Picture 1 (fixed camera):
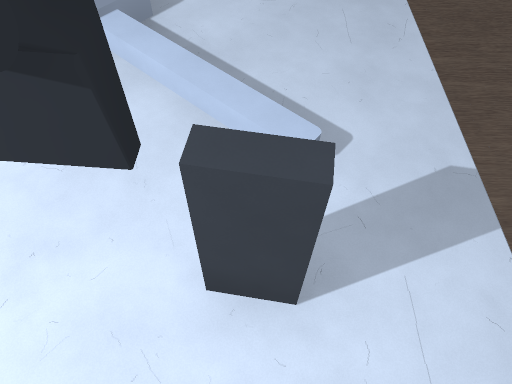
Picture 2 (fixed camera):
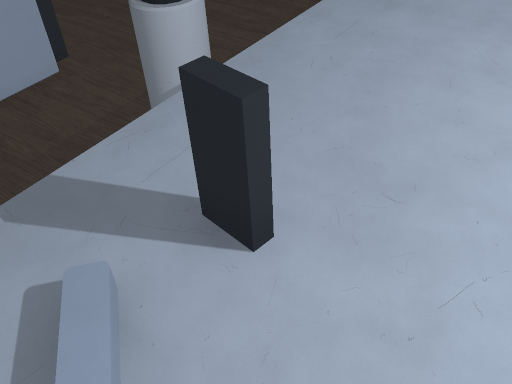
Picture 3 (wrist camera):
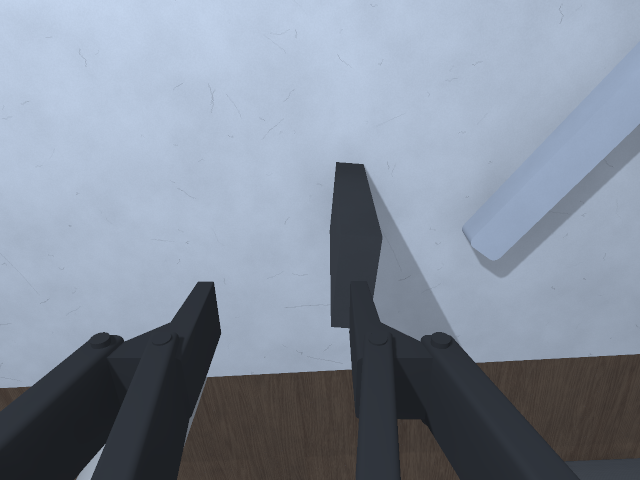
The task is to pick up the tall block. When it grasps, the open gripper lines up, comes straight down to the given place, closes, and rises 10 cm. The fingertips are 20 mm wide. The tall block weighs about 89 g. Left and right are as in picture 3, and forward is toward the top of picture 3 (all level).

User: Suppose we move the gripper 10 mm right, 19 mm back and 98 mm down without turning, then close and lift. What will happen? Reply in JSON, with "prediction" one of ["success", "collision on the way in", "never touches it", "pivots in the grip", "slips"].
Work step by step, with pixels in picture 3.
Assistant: Open fingertips: (281, 231) and (359, 231)
Their height above the table: 67 mm
Way in: a finger hits the tall block at (367, 251).
Answer: {"prediction": "collision on the way in"}
